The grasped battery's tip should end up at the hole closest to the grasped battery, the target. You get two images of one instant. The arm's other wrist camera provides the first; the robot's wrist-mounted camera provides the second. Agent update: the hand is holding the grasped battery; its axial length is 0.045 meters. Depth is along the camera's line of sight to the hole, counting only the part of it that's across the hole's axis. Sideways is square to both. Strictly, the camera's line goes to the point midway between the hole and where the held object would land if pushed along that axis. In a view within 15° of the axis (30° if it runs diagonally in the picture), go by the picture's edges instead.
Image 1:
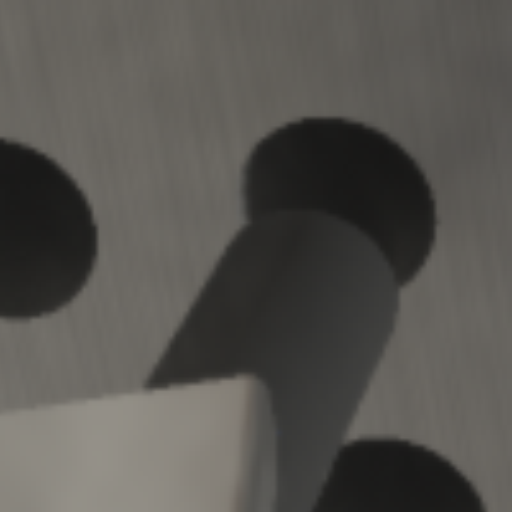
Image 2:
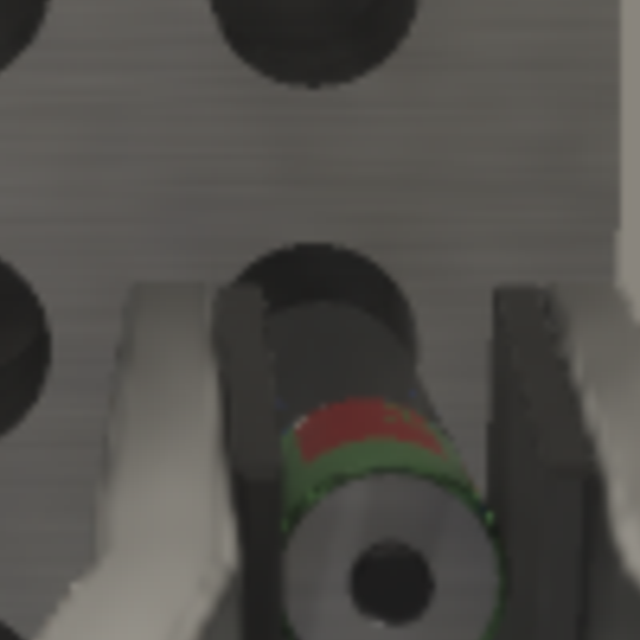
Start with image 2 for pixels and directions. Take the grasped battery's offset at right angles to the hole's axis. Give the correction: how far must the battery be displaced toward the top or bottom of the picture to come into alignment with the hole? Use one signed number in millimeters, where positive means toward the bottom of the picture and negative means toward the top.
-0.9 mm
